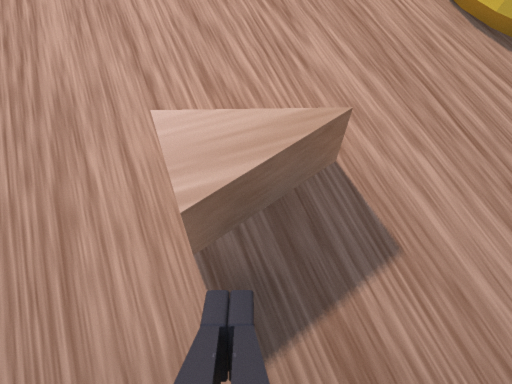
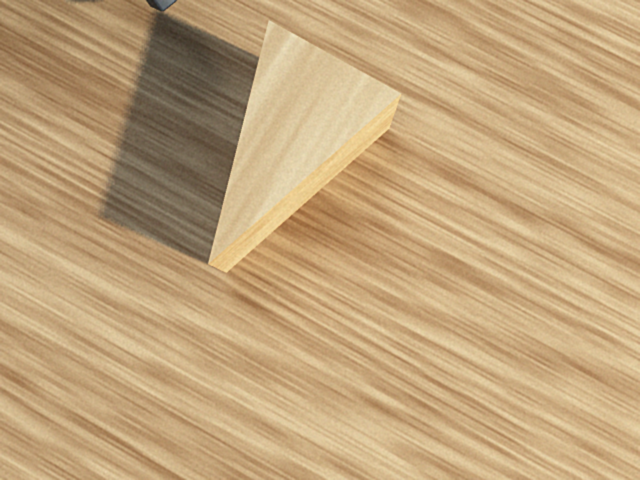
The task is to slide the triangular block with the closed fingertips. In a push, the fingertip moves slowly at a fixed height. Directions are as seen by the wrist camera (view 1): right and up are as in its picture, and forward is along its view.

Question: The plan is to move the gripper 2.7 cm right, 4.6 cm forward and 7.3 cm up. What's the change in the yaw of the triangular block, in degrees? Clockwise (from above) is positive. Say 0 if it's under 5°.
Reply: -28
